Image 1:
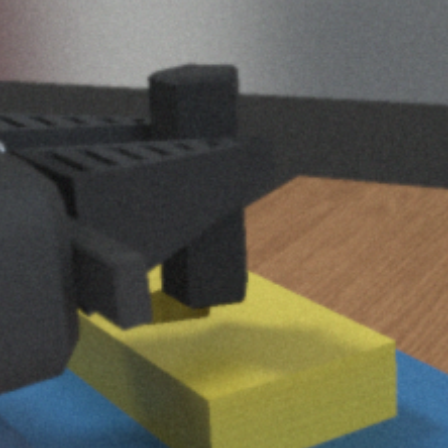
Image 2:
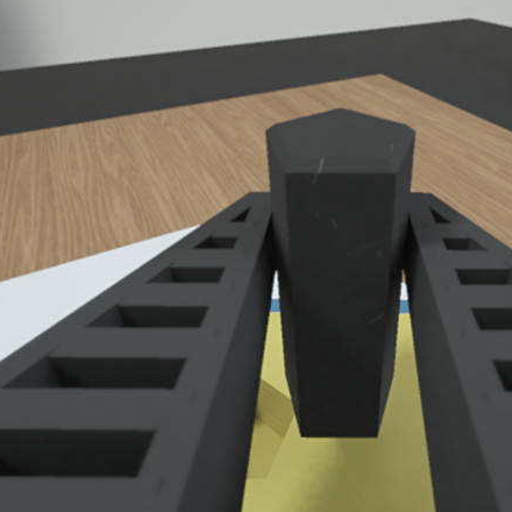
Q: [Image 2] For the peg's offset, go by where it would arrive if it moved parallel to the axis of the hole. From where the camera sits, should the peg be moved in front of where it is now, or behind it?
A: behind
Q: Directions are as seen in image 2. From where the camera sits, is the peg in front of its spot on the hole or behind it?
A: in front
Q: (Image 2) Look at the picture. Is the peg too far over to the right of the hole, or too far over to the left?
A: right
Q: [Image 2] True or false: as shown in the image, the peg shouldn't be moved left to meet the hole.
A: False
